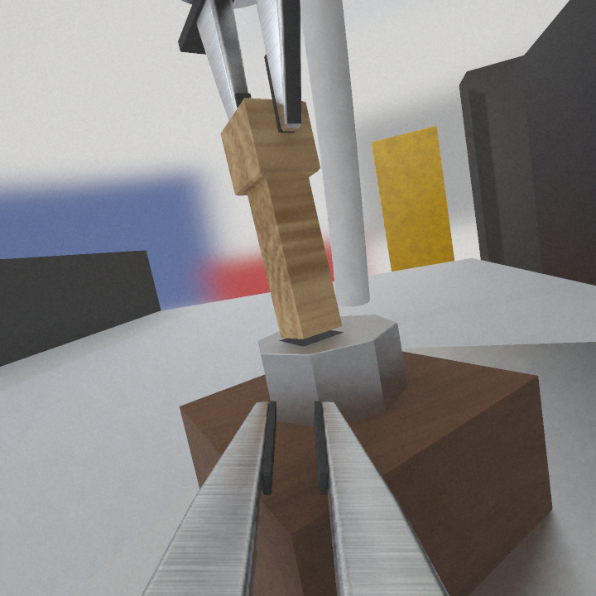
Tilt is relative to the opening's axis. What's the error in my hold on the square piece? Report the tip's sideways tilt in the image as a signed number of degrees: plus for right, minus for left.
2.1°

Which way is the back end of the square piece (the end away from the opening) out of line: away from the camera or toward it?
Away from the camera

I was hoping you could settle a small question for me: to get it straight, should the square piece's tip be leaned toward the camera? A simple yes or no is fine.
No
